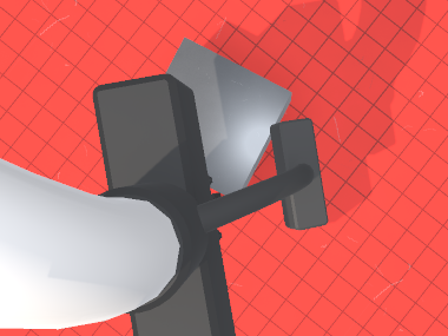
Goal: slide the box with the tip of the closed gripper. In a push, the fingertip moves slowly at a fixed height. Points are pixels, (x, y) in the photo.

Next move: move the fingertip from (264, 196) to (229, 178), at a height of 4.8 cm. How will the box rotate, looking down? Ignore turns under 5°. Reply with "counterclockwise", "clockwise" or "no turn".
clockwise
